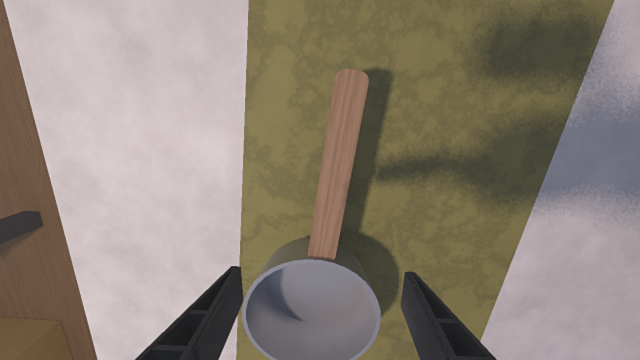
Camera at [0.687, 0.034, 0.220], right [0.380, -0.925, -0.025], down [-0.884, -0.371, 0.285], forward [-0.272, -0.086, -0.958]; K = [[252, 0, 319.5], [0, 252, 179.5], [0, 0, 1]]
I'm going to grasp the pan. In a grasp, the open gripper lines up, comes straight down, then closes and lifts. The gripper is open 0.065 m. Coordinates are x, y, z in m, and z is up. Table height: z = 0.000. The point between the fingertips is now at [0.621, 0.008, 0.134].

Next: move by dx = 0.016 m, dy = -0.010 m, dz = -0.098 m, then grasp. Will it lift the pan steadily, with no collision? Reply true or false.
false

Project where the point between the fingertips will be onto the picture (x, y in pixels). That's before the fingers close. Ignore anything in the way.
[344, 186]

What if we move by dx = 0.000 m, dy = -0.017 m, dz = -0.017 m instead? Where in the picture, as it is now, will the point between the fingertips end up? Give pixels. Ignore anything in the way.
[355, 273]

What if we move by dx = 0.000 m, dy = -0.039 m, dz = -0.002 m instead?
[406, 313]
